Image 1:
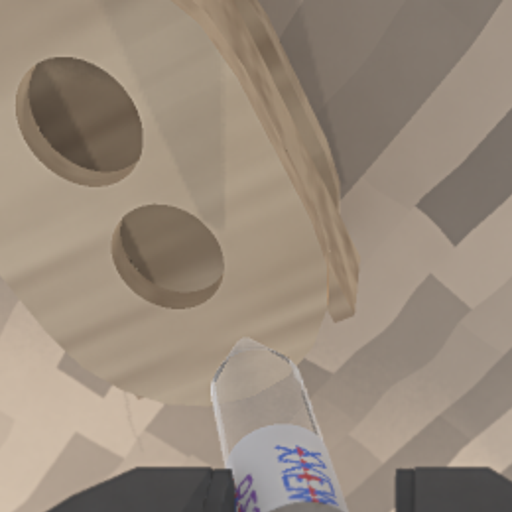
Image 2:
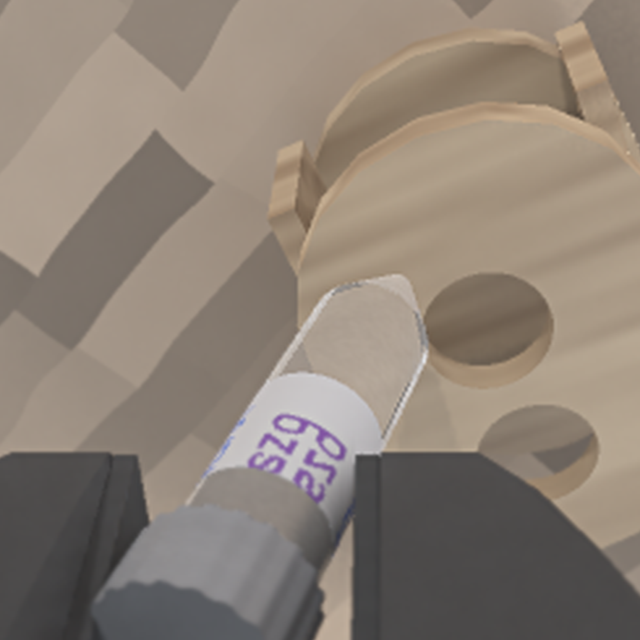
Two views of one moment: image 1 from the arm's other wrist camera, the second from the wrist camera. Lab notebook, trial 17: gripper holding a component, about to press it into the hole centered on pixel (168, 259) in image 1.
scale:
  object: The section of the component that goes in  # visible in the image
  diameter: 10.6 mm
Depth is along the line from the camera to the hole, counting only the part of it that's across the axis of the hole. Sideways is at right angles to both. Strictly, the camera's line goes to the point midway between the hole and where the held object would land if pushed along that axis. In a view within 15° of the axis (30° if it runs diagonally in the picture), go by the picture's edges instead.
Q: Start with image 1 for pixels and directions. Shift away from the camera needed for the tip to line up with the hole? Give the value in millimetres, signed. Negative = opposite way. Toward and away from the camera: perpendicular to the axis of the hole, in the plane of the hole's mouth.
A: -3.6
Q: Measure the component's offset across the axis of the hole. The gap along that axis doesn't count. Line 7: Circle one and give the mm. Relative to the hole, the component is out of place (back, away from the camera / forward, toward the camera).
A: Back, away from the camera, 3.6 mm
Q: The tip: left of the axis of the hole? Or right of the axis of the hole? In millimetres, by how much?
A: 12.0 mm right
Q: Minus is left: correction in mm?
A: -12.0 mm
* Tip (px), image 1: x=246, y=347
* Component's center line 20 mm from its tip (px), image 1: x=271, y=442
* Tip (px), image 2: x=397, y=287
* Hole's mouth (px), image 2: x=486, y=332
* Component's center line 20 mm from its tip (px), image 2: x=332, y=403
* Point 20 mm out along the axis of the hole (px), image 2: x=503, y=449
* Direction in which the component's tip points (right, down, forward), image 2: [0.27, -0.63, 0.73]
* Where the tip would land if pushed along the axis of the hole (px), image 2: x=397, y=256
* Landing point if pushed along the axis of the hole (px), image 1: x=252, y=321
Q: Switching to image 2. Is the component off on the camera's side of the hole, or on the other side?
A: the camera's side
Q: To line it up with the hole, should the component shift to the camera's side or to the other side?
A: the other side
